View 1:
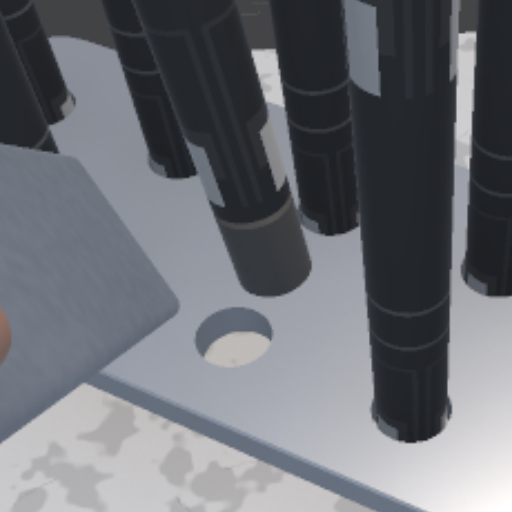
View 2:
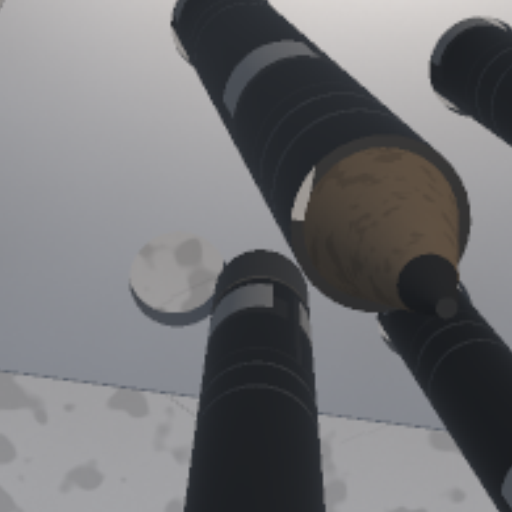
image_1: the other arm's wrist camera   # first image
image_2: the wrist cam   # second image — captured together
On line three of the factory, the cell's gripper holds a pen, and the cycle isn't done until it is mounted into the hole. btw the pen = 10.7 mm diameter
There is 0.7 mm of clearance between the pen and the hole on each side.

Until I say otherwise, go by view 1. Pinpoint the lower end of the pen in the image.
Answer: (276, 275)

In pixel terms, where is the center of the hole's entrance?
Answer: (233, 336)

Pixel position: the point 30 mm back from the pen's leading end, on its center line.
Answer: (214, 87)

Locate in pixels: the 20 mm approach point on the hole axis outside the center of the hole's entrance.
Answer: (207, 243)

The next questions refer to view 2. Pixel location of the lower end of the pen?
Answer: (261, 293)

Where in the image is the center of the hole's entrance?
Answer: (178, 279)

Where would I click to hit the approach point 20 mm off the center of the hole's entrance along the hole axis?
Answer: (190, 327)

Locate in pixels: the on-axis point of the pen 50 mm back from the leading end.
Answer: (256, 442)

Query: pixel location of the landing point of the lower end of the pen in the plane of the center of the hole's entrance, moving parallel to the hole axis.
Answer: (247, 261)

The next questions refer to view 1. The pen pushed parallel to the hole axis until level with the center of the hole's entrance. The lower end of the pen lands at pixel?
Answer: (289, 338)

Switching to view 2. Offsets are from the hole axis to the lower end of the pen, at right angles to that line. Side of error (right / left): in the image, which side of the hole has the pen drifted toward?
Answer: Right

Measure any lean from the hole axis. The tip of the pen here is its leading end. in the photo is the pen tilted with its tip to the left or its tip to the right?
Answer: right

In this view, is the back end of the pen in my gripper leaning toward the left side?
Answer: Yes

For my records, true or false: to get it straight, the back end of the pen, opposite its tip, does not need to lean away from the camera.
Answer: False

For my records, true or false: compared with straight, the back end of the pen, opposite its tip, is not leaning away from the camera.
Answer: True
